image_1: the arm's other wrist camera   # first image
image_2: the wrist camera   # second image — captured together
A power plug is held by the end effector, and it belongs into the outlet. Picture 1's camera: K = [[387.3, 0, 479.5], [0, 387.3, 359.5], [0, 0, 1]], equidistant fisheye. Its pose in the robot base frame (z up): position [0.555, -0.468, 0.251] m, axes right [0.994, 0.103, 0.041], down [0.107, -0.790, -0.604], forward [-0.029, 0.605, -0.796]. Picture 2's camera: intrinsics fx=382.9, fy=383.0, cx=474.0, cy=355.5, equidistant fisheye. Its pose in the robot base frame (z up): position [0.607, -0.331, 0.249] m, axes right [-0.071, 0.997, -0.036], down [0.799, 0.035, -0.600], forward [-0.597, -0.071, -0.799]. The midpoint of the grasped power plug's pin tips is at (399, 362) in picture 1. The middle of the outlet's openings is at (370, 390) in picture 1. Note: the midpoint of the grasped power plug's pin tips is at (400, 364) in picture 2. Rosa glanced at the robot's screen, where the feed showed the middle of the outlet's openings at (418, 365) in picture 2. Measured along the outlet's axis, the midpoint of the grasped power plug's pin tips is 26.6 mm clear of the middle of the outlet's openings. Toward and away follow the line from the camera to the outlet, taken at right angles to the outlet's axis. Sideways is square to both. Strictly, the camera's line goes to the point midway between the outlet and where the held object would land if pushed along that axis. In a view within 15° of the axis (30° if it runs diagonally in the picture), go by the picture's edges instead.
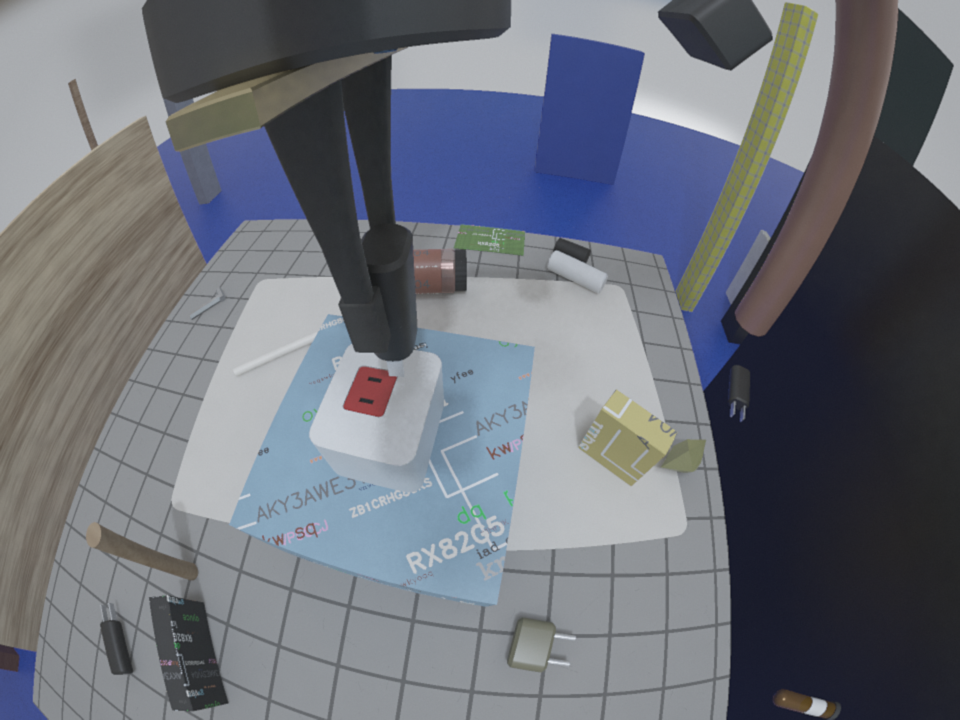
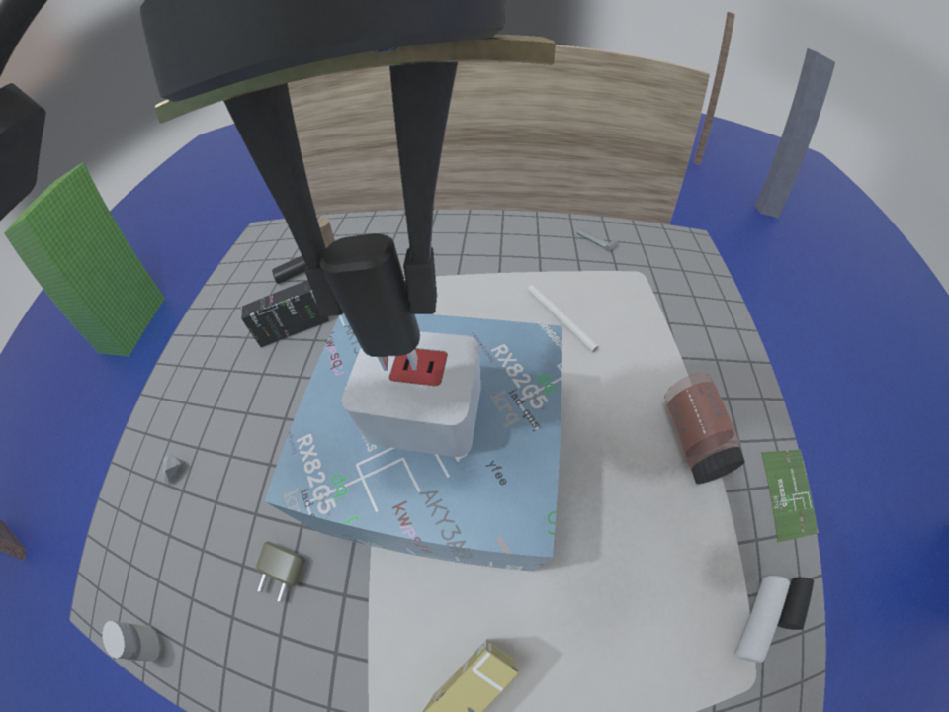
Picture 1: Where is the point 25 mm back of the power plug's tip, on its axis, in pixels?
(393, 325)

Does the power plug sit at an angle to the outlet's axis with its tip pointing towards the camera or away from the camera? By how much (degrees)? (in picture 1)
3° away

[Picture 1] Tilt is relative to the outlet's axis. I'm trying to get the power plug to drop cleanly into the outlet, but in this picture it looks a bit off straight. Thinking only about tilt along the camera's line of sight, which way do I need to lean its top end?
Away from the camera

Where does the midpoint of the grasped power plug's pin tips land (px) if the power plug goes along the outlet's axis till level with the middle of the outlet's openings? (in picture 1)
(406, 395)

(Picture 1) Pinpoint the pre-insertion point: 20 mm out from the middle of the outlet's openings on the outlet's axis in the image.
(362, 366)

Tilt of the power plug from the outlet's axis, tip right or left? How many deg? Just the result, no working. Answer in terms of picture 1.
1° left

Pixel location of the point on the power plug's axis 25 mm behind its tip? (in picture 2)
(385, 328)

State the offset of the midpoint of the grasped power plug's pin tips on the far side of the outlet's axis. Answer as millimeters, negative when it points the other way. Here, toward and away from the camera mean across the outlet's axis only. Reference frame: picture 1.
-8.9

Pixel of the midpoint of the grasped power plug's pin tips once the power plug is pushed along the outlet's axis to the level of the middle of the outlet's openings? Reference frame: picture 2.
(411, 396)

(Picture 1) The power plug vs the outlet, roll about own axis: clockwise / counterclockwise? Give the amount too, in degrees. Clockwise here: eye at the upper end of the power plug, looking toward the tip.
8° counterclockwise

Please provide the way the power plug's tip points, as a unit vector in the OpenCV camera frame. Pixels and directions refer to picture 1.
[-0.08, 0.57, 0.82]
